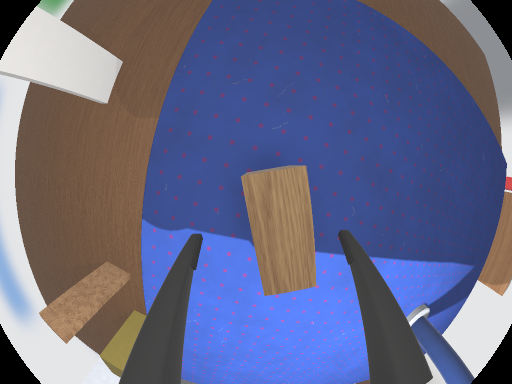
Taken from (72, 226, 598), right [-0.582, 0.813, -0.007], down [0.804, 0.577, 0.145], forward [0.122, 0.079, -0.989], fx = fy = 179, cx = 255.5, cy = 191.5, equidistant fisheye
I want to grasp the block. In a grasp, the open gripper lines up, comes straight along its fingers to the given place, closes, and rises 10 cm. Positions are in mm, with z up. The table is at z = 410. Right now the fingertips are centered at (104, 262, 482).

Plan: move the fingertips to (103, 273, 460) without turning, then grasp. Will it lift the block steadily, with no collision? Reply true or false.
true

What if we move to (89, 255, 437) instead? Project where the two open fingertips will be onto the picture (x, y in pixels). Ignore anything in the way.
(218, 200) and (324, 198)

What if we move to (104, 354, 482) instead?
(299, 293) and (392, 275)
